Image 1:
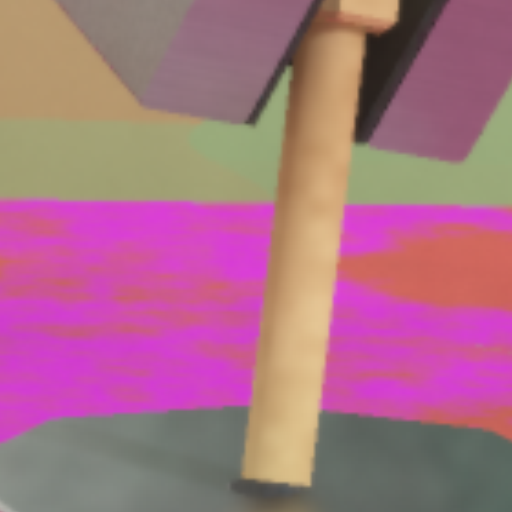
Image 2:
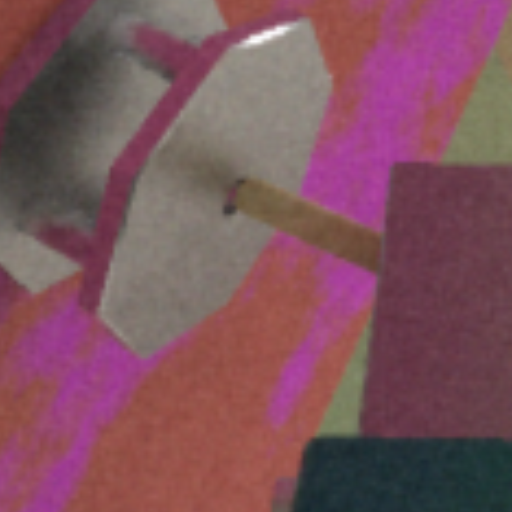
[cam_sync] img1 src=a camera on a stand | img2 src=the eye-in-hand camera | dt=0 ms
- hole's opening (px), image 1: [264, 487]
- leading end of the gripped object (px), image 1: [275, 481]
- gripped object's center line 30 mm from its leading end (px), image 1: [331, 27]
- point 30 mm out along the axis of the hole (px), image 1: [280, 34]
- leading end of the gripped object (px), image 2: [247, 194]
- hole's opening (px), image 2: [236, 196]
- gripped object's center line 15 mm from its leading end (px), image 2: [344, 238]
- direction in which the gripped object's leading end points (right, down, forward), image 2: [-0.83, -0.28, 0.49]
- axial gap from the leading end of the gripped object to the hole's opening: 0.7 mm
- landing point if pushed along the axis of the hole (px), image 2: [243, 192]
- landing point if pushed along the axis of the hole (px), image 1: [275, 491]
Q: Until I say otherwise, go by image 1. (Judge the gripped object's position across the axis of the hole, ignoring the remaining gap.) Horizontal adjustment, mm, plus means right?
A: -0.7 mm
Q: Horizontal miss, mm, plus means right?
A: 0.7 mm
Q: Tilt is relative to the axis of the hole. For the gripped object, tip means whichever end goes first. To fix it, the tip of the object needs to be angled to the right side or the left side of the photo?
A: It needs to be angled to the right side.
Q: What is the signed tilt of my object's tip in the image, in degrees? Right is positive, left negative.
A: -5.0°
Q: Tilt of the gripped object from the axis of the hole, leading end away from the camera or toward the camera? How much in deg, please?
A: toward, 12.9 deg
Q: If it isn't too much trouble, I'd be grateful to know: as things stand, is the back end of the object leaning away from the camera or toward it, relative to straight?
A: Away
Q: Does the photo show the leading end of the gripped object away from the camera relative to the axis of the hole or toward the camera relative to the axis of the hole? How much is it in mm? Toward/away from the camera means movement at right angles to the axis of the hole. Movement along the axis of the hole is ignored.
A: toward, 1.1 mm
